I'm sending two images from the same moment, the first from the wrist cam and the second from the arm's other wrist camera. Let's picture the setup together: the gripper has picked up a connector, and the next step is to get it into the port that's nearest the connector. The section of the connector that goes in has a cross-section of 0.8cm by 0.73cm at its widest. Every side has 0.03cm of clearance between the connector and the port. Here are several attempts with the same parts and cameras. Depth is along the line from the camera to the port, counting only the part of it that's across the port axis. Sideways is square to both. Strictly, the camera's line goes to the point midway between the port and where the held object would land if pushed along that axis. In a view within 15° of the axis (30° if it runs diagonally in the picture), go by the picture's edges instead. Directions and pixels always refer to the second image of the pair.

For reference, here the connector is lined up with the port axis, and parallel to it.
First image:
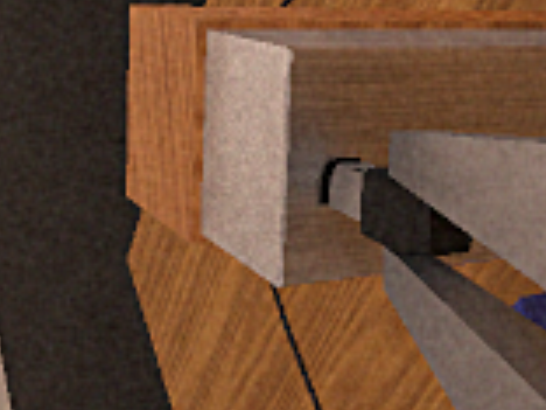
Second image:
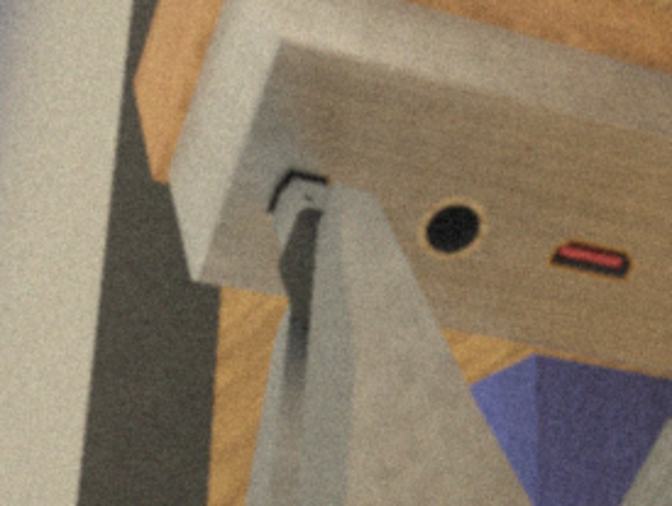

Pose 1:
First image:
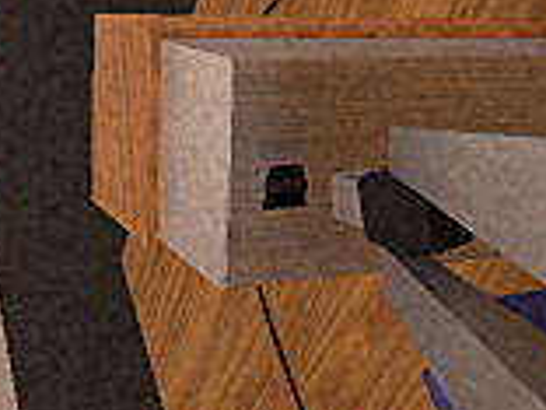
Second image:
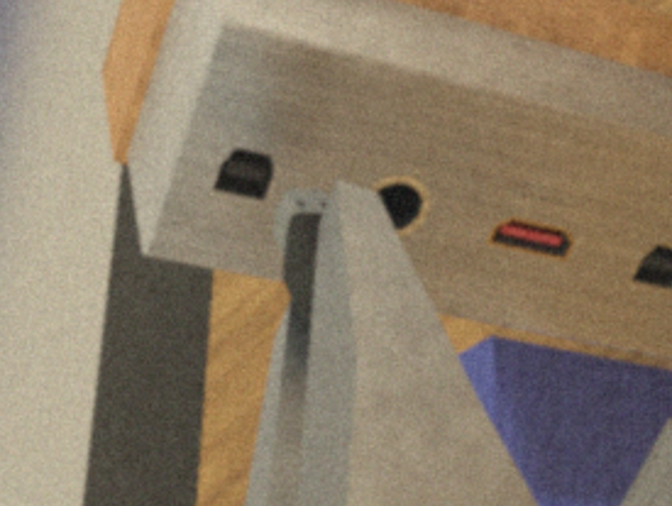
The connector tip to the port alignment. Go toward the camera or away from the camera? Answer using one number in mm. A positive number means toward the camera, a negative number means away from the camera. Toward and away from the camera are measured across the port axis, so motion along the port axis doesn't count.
2.5
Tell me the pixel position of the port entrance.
(246, 173)
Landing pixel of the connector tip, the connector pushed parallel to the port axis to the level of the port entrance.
(287, 173)

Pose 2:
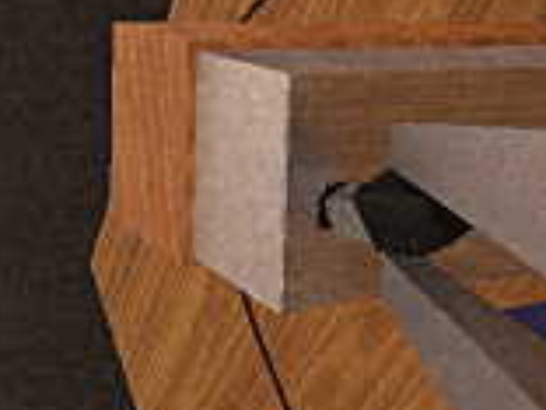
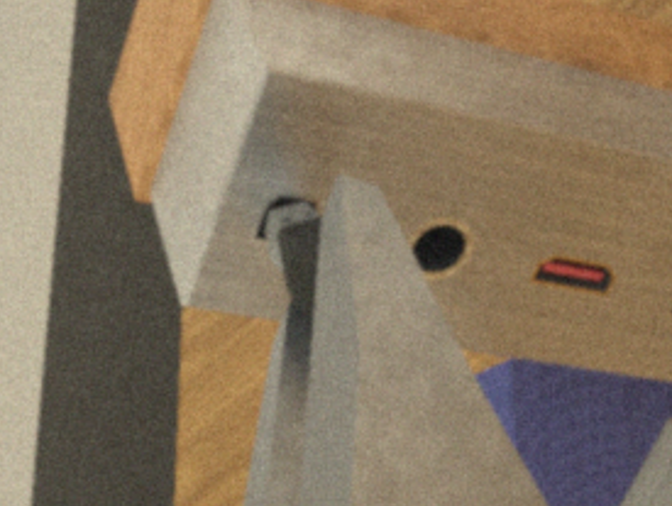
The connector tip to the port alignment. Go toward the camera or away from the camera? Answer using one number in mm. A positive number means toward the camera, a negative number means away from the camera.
0.1
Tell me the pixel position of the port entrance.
(289, 220)
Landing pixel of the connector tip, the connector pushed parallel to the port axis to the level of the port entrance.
(287, 222)

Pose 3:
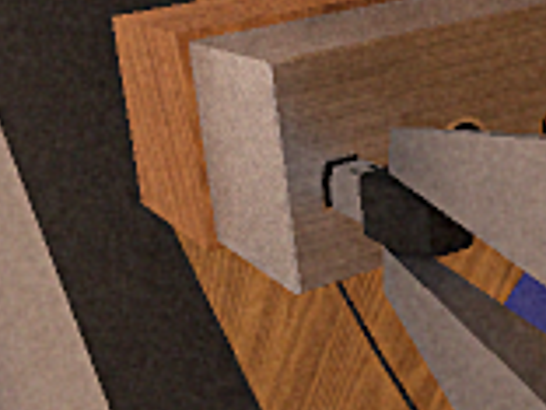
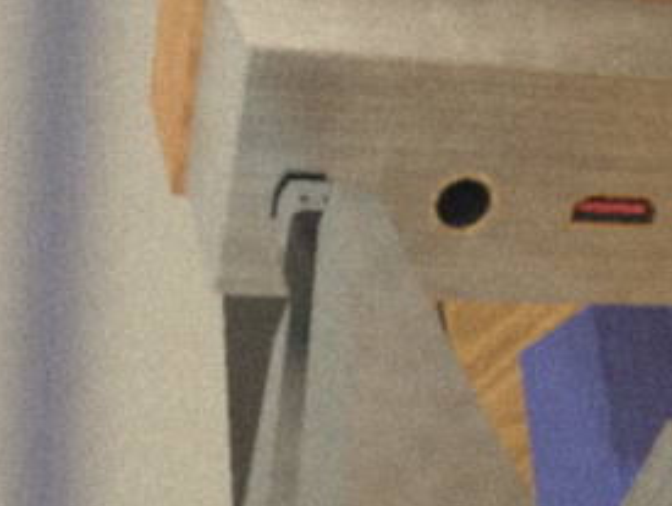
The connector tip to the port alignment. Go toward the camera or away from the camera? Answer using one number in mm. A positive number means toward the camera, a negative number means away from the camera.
0.0
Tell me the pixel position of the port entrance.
(302, 196)
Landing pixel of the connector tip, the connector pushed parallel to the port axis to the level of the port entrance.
(301, 196)

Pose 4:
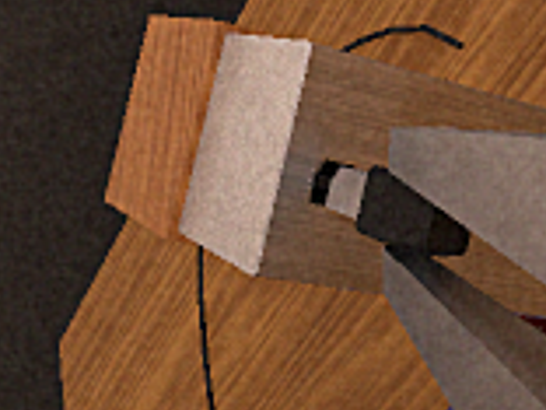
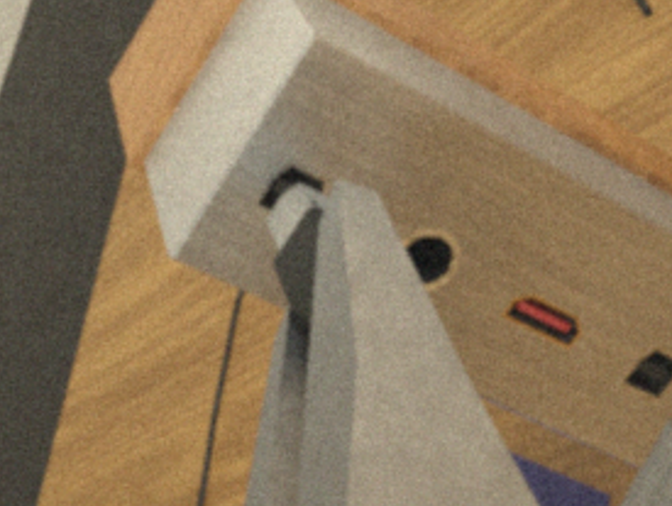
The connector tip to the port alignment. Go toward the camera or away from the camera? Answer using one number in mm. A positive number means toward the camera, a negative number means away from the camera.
0.0
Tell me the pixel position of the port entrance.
(294, 194)
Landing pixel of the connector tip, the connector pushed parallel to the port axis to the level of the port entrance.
(294, 194)

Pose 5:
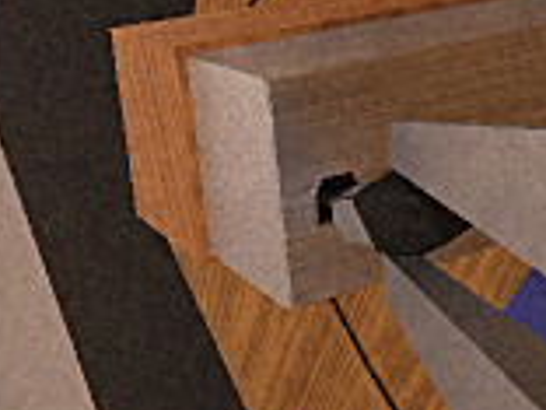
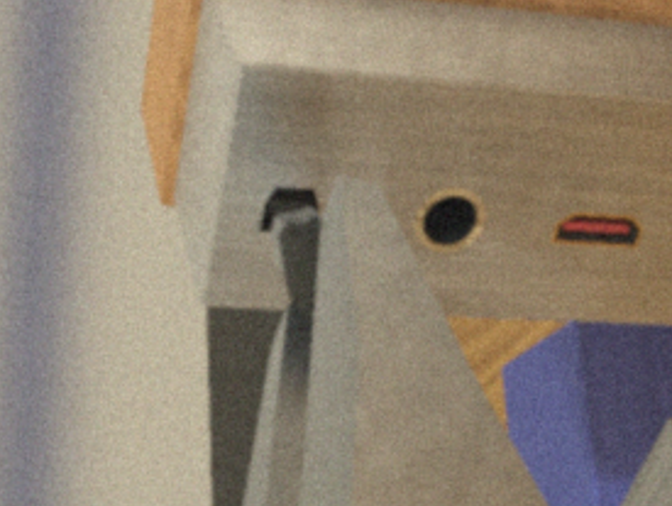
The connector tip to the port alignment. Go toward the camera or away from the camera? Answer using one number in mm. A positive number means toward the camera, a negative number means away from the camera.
2.0
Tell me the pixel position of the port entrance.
(291, 210)
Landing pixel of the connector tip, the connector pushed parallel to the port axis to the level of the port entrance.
(292, 222)
